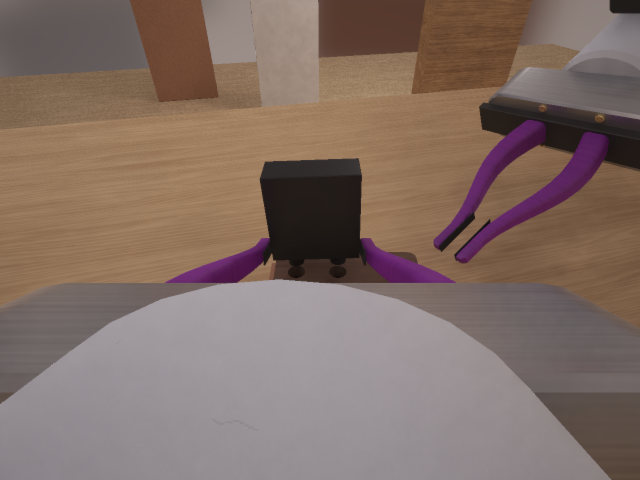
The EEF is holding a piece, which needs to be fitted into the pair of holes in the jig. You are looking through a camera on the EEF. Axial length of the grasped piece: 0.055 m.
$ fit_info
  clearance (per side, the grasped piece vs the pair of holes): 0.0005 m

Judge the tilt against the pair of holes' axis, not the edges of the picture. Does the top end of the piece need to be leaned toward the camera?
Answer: Yes

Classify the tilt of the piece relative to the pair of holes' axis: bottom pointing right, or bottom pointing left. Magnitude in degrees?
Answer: 2.2° right

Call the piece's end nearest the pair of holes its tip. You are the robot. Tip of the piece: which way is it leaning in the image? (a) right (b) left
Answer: a

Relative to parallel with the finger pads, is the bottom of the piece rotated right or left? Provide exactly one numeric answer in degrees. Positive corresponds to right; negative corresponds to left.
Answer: 2.2

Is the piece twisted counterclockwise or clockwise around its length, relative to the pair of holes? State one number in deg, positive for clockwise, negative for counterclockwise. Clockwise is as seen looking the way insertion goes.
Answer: 0.0

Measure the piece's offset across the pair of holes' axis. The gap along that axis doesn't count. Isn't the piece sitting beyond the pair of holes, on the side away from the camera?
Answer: Yes

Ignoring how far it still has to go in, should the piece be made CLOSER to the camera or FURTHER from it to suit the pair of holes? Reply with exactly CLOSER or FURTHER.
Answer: CLOSER
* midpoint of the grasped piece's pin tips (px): (317, 261)
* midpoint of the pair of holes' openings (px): (317, 271)
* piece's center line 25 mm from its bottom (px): (314, 223)
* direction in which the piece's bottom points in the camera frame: [0.04, 0.78, 0.62]
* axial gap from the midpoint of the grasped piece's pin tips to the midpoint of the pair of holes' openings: 4.9 mm
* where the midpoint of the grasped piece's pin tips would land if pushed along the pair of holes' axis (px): (317, 267)
